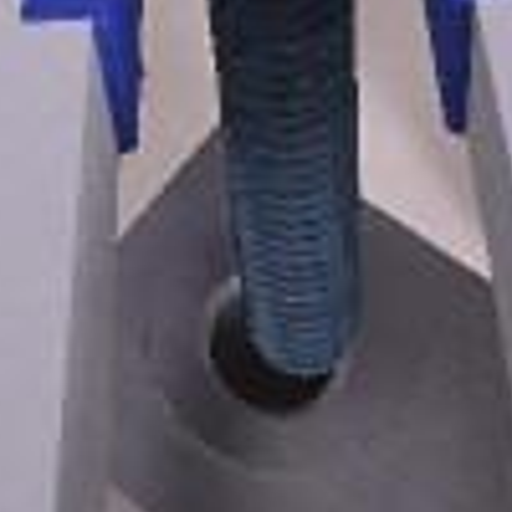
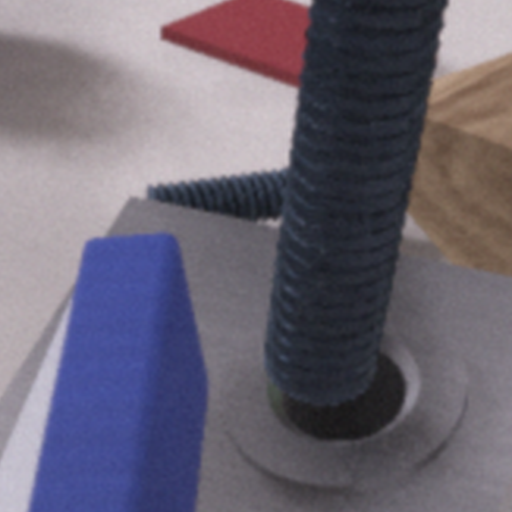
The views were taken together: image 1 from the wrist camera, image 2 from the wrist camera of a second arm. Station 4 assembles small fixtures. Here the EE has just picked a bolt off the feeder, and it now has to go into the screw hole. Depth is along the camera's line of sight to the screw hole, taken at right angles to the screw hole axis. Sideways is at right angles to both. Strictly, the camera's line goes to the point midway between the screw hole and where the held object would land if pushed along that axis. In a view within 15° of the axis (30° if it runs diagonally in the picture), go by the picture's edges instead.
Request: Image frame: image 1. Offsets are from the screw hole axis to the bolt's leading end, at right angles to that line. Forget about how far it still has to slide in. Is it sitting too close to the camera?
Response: No
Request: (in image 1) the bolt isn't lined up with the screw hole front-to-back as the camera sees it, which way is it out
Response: back, away from the camera
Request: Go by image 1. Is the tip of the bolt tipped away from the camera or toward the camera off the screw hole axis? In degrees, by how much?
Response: Away, 5°
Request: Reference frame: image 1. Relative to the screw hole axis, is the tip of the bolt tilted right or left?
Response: Right
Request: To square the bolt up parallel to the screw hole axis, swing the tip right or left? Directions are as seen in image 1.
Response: Left
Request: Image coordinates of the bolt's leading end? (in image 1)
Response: (303, 320)
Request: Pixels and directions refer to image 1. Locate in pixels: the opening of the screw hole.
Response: (275, 340)
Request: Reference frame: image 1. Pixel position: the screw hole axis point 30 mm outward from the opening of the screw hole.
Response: (331, 171)
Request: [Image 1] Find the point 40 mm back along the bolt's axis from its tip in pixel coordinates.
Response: (286, 78)
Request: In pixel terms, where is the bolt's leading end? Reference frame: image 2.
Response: (318, 365)
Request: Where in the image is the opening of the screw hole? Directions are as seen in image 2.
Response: (343, 383)
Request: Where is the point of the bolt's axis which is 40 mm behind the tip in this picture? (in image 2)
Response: (370, 55)
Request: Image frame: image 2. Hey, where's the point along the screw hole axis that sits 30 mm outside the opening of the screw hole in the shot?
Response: (315, 181)
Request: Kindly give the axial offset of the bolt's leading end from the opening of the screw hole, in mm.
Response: 4.0 mm
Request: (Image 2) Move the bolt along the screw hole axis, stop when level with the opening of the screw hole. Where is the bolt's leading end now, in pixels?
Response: (322, 389)
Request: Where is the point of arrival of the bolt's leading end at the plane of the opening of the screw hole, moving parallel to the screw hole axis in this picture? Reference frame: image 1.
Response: (297, 340)
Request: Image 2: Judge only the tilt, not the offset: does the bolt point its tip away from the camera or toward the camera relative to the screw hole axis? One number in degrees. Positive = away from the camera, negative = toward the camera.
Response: -2
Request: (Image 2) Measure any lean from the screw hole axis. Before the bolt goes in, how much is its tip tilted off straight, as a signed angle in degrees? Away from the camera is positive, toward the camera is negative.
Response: -2°
